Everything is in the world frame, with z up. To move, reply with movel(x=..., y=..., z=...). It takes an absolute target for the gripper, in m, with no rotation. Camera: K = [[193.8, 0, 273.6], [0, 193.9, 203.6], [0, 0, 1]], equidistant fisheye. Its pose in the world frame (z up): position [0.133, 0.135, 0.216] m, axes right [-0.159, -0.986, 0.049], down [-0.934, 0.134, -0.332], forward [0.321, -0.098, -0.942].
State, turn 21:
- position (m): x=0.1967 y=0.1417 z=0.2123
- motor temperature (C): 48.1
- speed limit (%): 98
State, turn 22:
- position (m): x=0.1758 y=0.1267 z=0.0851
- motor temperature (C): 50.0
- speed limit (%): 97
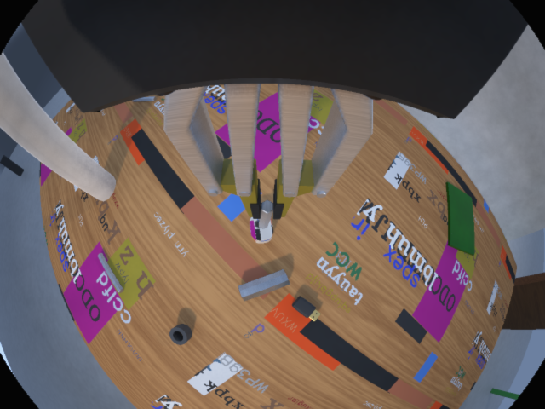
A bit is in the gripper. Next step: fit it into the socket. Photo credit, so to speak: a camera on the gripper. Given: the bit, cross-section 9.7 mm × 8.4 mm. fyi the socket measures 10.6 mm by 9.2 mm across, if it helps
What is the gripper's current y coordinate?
0.1267
